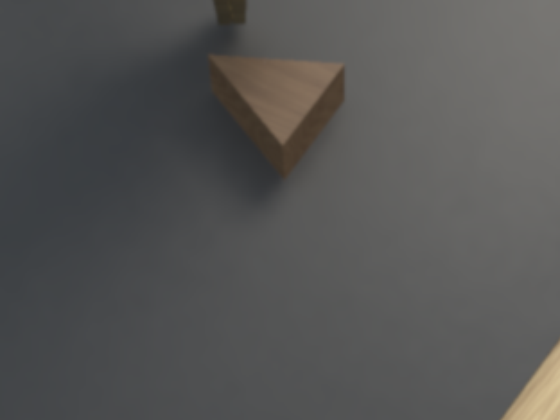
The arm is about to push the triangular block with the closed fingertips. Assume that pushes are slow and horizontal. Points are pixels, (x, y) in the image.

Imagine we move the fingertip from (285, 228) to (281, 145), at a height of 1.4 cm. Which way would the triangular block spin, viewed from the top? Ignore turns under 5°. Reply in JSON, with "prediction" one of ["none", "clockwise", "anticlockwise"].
{"prediction": "none"}
